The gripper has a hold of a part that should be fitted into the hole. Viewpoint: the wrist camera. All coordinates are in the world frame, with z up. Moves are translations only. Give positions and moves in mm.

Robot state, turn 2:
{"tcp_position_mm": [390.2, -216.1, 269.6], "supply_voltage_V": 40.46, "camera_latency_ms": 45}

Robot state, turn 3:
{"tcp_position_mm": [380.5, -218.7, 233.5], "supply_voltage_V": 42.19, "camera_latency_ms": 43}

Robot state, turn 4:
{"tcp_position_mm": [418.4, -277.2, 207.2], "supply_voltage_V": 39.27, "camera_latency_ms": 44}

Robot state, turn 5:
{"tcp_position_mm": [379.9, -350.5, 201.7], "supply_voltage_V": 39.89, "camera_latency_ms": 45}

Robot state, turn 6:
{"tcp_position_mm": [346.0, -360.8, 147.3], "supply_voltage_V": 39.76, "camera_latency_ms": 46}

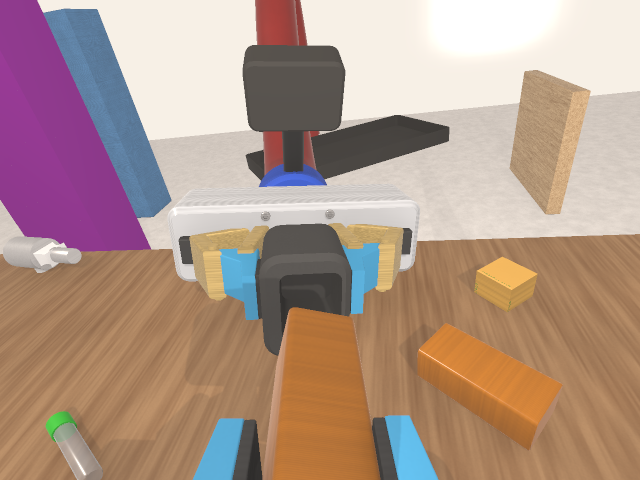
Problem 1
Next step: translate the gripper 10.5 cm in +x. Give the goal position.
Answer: [451.0, -360.8, 147.3]
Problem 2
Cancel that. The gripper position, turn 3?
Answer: [380.5, -218.7, 233.5]
